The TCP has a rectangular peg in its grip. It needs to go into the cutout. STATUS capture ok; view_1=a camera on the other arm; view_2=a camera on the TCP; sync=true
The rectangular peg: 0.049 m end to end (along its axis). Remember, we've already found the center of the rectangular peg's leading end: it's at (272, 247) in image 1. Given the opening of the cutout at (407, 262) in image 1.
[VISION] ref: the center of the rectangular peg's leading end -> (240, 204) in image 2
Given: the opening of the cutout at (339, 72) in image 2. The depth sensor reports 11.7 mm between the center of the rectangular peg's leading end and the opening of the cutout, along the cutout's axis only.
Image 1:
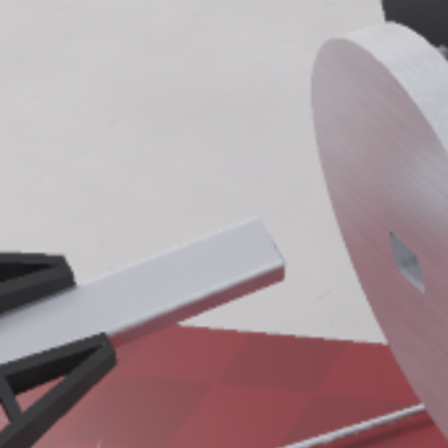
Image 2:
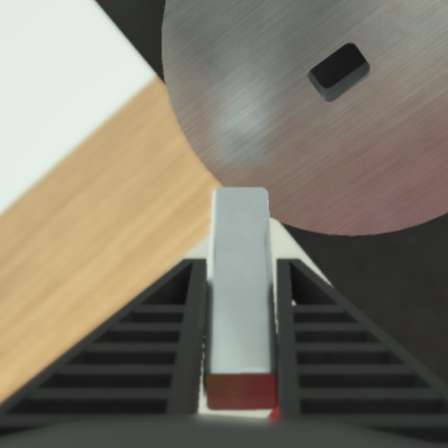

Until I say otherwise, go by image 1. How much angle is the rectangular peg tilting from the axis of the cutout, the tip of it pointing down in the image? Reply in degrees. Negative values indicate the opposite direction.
-1.4

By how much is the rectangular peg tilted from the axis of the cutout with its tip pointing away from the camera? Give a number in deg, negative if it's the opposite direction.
-1.0

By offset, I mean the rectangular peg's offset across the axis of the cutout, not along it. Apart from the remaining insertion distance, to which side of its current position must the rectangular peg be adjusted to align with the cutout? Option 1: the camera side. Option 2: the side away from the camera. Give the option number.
1

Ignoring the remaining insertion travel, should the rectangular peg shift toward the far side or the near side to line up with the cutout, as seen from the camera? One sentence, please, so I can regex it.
It should shift toward the near side.

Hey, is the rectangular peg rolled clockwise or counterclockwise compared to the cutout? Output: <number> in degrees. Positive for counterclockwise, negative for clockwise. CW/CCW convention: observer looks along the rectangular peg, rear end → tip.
-37.2

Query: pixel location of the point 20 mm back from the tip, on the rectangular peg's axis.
(145, 297)

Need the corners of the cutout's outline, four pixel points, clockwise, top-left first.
(387, 228), (417, 256), (426, 296), (397, 268)

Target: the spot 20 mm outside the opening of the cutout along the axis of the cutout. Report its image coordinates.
(275, 312)

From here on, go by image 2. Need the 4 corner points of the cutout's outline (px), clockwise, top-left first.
(304, 73), (351, 39), (374, 71), (328, 105)

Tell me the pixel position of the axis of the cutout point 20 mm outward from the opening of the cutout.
(350, 115)

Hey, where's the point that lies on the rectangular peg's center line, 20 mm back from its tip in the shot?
(240, 266)

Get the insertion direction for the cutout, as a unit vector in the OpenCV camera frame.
[0.00, -0.53, 0.85]

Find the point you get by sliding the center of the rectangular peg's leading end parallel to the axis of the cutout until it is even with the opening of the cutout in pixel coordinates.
(241, 175)

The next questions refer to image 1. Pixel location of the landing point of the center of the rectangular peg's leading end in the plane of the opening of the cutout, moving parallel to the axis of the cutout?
(343, 221)
